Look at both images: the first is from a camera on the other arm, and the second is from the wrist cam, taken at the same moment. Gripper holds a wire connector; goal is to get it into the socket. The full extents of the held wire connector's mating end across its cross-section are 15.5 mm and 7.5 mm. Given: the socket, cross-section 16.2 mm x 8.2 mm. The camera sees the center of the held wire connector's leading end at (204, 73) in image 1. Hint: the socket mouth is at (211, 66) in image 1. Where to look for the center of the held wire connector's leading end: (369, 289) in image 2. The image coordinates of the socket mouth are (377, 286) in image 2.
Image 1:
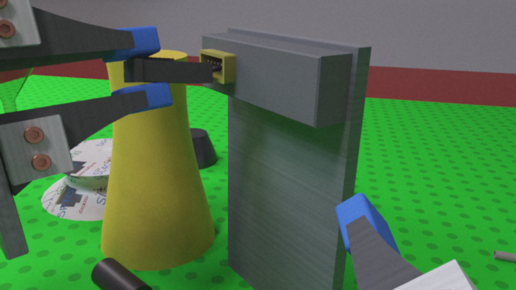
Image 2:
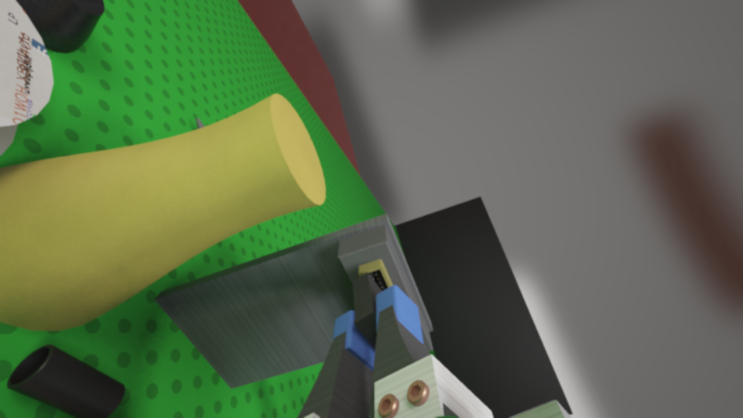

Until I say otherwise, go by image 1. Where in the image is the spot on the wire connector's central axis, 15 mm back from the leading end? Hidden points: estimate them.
(168, 72)

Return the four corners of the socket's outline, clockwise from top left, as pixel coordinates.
(200, 53), (222, 58), (222, 80), (201, 73)

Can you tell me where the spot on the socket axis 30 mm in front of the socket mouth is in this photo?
(138, 73)

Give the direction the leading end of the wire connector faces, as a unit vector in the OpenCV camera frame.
[0.85, -0.06, 0.52]

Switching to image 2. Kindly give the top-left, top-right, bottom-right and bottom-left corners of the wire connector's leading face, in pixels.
(352, 280), (367, 271), (386, 297), (372, 306)

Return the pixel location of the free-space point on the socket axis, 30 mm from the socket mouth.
(380, 340)

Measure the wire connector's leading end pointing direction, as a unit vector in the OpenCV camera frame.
[-0.09, -0.32, 0.94]

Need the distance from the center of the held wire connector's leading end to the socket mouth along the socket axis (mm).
2.3 mm

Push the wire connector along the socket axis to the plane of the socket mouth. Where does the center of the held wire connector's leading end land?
(369, 285)

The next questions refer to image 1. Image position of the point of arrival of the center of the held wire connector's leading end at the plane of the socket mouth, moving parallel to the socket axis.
(209, 73)

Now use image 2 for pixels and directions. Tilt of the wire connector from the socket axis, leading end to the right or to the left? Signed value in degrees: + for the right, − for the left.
-4

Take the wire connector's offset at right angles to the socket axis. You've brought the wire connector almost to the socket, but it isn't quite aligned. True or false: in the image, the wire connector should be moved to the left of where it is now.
False

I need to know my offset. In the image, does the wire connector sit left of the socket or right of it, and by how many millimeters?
Left of it, 3.3 mm

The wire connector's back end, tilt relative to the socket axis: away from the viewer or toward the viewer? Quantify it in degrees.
Toward, 8°

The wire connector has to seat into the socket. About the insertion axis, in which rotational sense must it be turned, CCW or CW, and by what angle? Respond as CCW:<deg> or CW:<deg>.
CW:12

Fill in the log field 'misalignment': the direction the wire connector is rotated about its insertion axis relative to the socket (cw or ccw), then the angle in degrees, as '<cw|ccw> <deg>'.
ccw 12

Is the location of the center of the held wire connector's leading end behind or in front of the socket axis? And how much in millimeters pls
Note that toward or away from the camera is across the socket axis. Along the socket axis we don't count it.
In front, 0.5 mm

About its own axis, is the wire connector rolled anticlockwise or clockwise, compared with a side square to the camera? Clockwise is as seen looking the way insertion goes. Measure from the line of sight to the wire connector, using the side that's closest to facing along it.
Anticlockwise
